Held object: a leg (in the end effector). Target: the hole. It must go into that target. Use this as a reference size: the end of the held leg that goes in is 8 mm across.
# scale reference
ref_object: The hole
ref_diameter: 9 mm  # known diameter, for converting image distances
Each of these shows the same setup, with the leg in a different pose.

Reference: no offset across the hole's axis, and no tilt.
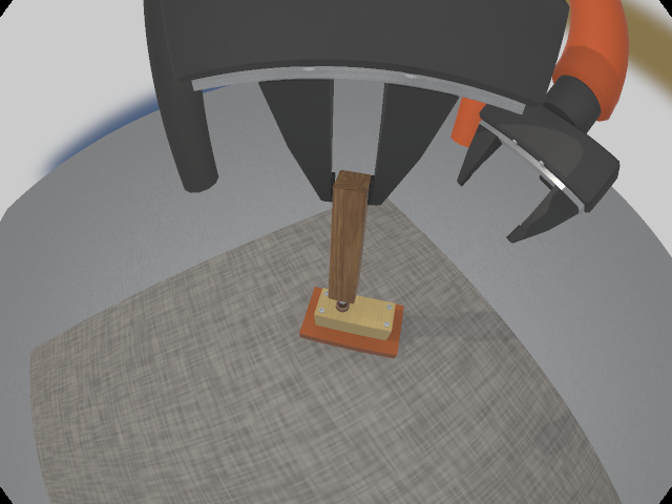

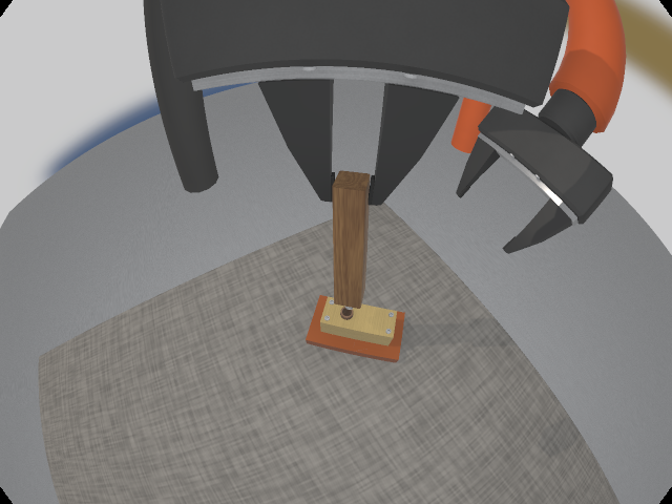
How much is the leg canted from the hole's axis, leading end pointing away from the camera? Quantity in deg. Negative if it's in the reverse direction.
-2
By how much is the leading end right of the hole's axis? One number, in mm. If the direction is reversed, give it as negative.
2
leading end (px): (349, 305)
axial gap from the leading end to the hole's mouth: 22 mm

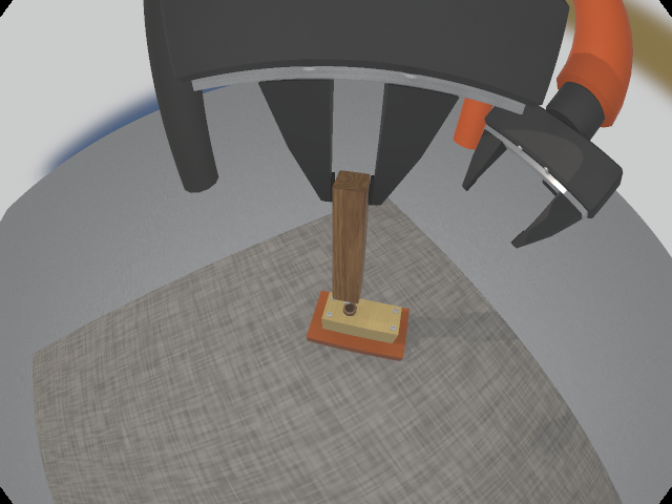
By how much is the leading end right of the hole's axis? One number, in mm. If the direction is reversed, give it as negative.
-3
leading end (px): (347, 300)
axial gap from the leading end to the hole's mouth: 11 mm

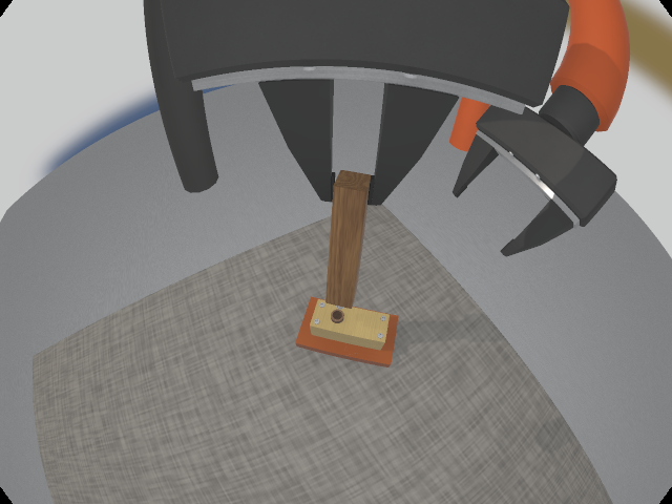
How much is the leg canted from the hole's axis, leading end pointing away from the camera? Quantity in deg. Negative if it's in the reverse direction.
-3
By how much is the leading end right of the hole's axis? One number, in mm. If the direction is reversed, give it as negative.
2
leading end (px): (340, 305)
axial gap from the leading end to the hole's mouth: 17 mm

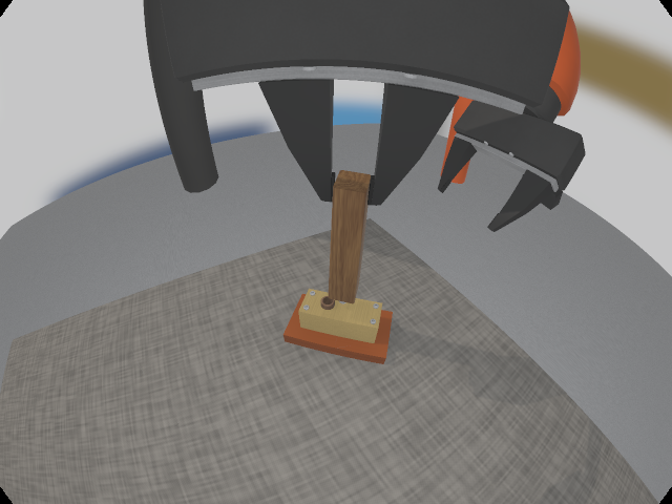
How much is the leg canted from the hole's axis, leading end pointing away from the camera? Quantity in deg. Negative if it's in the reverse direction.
13
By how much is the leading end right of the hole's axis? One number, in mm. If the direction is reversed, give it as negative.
13
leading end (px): (343, 300)
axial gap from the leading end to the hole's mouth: 3 mm

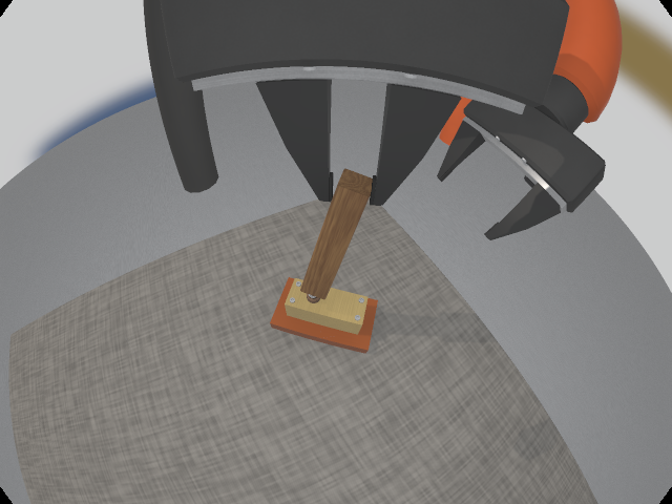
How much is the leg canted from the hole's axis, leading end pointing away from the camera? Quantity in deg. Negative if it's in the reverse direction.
2
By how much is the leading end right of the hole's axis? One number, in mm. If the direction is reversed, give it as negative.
-1
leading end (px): (312, 294)
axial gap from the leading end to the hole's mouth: 3 mm

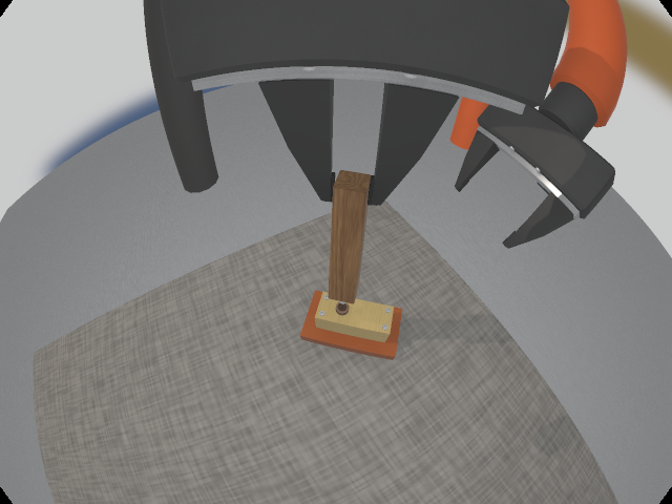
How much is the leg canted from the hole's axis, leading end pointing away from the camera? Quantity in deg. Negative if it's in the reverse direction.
0
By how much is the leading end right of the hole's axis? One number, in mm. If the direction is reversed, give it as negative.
0
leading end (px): (343, 300)
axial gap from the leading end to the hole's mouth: 14 mm

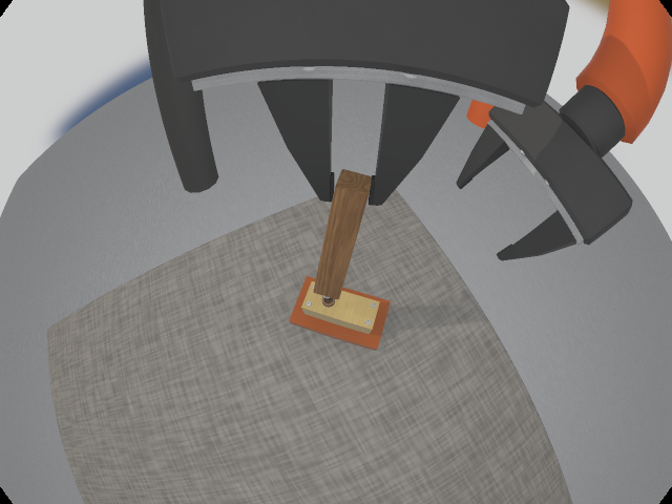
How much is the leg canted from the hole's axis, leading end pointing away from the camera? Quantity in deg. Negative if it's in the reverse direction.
-7
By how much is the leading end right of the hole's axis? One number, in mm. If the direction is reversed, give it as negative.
-1
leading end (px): (326, 294)
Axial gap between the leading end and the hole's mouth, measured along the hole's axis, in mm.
Hard to tell from this far: roughly 7 to 32 mm. A closer look would settle it.
